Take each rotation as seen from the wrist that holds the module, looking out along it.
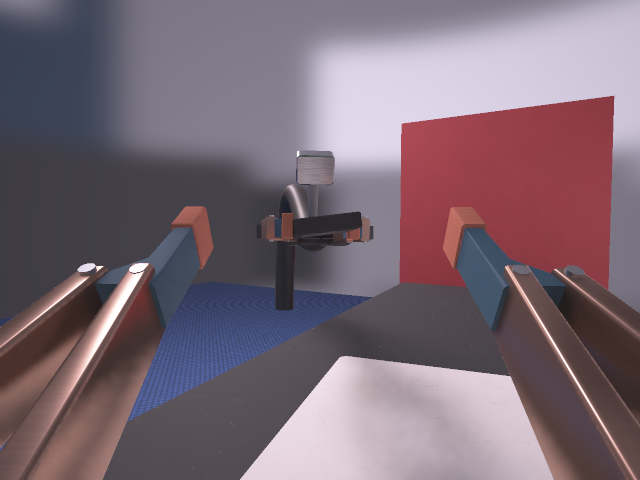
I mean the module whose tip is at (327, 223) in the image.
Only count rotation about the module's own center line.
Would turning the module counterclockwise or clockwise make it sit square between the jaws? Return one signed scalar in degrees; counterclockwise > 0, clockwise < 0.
8

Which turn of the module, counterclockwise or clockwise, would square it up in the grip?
Counterclockwise

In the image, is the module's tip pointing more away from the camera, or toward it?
Toward
